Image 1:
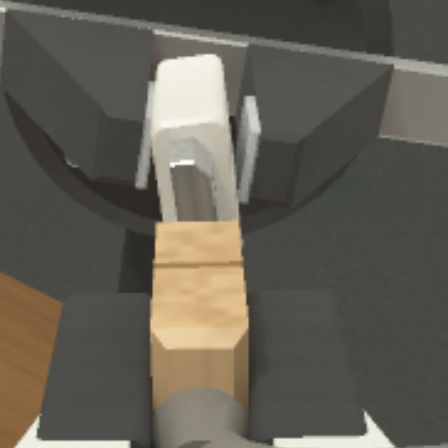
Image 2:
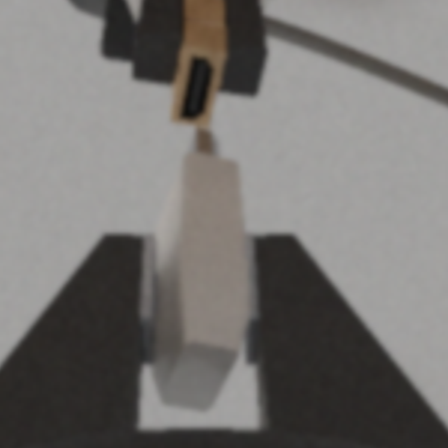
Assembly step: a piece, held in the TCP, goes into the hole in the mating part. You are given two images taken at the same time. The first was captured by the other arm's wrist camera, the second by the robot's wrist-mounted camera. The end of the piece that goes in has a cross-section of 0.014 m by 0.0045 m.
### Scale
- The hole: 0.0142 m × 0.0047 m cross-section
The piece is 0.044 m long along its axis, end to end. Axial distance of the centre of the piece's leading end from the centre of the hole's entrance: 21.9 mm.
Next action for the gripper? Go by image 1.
Turn the piece 6 degrees anticlockwise, as seen from its back end. Then guide it straight in.
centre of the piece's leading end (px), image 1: [197, 220]
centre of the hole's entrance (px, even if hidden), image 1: [199, 303]
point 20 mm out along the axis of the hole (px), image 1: [197, 226]
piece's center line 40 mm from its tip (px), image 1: [196, 117]
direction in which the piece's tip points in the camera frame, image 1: [-0.03, 0.44, -0.90]
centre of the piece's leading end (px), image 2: [197, 162]
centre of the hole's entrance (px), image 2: [197, 89]
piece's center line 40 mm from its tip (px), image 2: [198, 352]
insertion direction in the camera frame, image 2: [0.00, -0.47, 0.88]
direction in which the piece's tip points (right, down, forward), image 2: [0.00, -0.47, 0.88]
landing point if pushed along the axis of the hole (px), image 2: [197, 89]
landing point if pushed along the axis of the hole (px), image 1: [199, 303]
